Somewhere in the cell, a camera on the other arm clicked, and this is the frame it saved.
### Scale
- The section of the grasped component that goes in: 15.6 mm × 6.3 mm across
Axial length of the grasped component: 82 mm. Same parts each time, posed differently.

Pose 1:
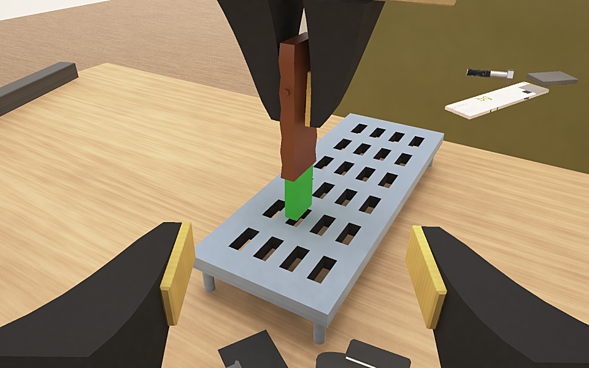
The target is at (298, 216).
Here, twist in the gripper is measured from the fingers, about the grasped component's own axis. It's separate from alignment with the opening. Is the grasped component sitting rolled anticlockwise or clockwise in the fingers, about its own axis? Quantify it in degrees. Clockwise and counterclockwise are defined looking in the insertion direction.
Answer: 9° clockwise

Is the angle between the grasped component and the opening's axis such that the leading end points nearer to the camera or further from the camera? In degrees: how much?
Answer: 0°

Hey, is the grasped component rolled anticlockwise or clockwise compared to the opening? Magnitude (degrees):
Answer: 0°

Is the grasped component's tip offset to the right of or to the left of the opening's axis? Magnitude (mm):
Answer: 0.0 mm

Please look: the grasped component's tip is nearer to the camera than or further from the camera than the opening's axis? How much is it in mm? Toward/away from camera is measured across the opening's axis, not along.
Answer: 0.0 mm

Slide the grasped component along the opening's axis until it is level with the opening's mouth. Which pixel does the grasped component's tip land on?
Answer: (298, 216)

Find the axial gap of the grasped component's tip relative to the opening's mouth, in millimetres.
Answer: 3.3

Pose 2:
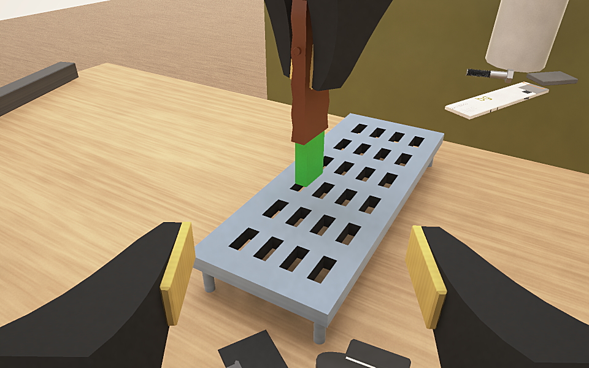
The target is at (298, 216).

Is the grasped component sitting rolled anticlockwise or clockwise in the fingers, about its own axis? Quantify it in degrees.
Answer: 21° anticlockwise

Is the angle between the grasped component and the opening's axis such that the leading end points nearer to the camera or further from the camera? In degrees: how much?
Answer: 0°

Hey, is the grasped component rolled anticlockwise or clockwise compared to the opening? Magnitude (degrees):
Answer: 3° clockwise

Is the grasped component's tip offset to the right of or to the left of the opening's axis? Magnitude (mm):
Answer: 4.8 mm right

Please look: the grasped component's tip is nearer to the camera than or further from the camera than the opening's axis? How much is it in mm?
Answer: 7.7 mm further

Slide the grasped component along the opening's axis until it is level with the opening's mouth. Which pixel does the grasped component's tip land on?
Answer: (308, 207)

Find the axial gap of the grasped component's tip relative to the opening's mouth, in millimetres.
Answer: 17.3

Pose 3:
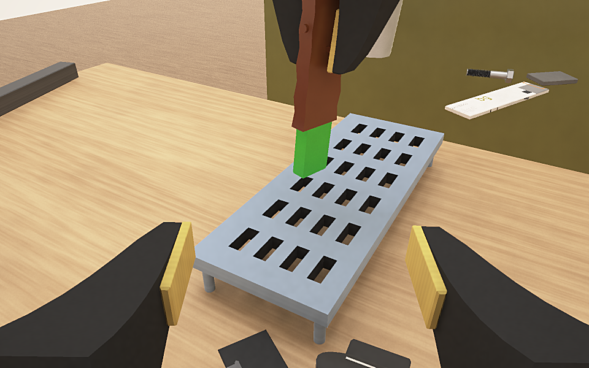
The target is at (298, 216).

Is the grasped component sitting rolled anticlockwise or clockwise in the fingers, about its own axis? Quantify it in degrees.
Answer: 15° clockwise

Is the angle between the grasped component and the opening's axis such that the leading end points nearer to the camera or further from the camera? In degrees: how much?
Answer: 1° nearer

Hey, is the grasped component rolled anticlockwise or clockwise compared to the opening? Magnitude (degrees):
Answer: 15° clockwise

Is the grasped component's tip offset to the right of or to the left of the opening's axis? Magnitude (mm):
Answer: 4.8 mm right

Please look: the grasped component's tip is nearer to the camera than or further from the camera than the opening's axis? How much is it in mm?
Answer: 0.7 mm nearer

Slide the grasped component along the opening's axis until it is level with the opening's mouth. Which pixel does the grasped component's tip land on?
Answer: (308, 217)

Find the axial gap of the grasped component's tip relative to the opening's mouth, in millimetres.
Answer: 26.7

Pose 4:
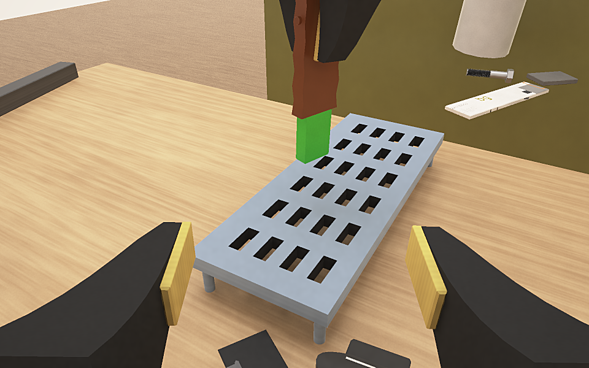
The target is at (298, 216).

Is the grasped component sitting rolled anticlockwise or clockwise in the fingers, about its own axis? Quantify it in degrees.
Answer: 0°

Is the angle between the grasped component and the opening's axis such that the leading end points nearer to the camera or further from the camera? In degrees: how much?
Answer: 1° further

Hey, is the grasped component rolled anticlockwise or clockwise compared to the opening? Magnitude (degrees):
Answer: 19° clockwise

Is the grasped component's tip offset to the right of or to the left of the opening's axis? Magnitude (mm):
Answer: 6.1 mm right

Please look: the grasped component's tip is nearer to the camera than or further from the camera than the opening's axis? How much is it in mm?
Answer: 10.8 mm further

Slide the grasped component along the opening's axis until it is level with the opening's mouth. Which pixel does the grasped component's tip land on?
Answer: (311, 204)

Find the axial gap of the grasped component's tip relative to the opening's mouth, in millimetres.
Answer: 27.7
